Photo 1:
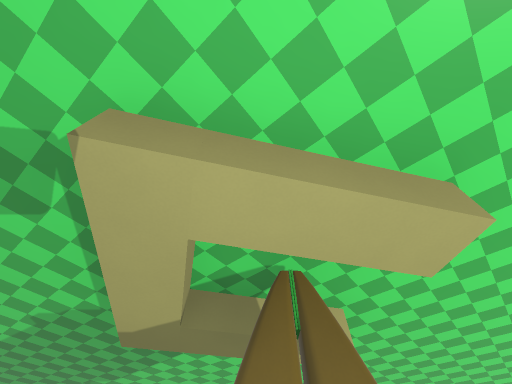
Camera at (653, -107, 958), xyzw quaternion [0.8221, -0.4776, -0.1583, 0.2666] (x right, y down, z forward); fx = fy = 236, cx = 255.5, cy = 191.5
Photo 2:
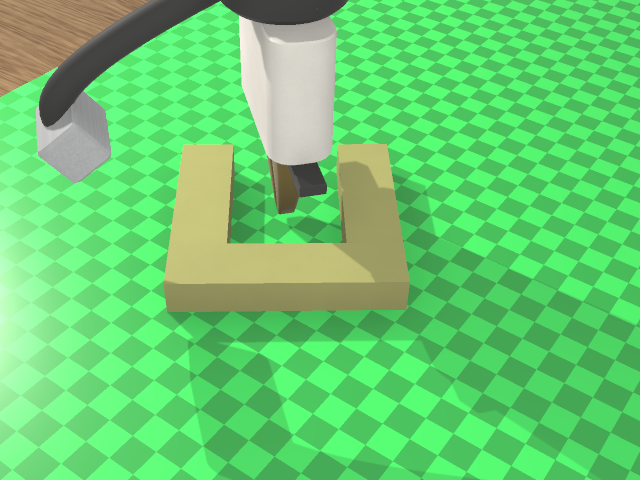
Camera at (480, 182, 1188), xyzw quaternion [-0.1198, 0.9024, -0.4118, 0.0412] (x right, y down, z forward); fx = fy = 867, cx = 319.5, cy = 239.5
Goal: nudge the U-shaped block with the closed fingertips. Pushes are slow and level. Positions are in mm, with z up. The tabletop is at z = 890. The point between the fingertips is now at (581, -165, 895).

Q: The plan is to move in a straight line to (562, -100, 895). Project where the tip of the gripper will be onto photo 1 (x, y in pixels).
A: (131, 251)

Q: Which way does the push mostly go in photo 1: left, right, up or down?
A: left

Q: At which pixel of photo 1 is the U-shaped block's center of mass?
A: (236, 277)

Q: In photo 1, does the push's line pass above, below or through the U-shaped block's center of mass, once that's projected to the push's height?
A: Through it

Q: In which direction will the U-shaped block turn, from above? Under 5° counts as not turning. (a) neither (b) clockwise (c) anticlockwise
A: a

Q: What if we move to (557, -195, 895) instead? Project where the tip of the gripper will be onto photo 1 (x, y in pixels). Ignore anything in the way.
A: (311, 315)

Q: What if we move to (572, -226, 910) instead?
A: (386, 350)
